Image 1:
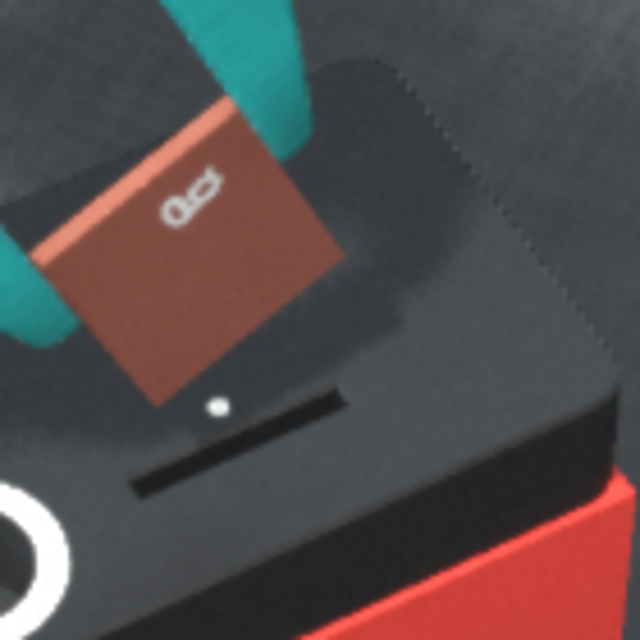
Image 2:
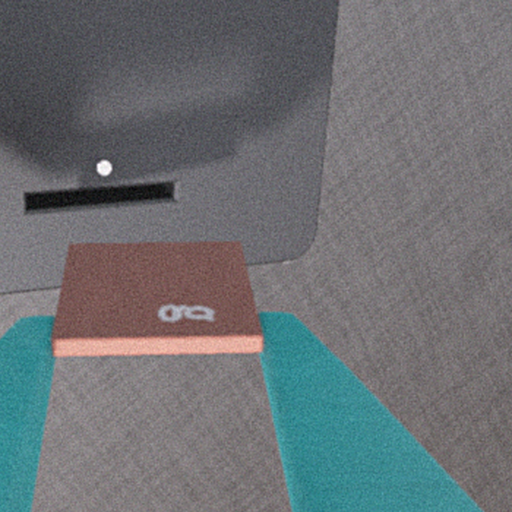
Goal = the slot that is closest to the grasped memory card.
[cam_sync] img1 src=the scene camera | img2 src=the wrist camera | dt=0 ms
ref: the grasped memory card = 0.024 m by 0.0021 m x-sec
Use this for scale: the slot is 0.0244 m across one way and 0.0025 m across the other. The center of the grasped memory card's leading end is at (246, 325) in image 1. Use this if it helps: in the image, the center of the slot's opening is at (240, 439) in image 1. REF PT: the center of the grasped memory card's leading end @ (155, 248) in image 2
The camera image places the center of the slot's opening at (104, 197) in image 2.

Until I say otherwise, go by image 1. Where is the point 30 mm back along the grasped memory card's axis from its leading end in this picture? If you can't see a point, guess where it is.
(139, 191)
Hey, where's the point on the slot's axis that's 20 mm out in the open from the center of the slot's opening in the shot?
(237, 318)
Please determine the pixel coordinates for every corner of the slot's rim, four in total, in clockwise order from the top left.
(130, 478), (336, 385), (348, 402), (142, 495)
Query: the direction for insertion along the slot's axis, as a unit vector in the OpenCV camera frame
[-0.03, 0.53, 0.85]
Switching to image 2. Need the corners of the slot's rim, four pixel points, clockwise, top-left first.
(27, 195), (176, 183), (175, 199), (27, 211)
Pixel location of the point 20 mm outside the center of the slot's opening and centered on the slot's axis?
(153, 236)
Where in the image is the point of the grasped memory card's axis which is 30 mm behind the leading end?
(157, 339)
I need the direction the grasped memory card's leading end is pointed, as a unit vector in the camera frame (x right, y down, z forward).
[-0.07, -0.51, 0.86]
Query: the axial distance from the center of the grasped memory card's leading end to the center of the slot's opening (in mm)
21 mm
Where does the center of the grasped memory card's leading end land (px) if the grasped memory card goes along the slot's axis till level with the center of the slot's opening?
(104, 207)
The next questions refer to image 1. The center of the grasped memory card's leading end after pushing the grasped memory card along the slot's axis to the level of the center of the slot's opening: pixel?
(248, 450)
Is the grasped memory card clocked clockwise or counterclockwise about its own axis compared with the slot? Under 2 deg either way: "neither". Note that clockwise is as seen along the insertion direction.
counterclockwise
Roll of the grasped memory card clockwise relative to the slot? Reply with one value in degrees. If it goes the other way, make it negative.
-3
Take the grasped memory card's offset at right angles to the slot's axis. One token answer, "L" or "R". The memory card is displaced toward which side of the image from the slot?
R
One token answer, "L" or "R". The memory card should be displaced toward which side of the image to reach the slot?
L
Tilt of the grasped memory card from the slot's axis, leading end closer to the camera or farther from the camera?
farther
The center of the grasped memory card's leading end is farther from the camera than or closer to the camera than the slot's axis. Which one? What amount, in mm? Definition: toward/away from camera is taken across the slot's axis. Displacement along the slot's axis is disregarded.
closer, 1 mm
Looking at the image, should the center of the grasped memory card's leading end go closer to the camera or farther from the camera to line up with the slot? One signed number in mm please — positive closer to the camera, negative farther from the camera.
-1
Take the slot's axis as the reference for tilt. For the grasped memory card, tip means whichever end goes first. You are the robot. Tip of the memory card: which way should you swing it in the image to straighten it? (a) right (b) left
b
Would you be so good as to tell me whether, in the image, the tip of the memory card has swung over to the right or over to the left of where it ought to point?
It has swung 19° over to the right.
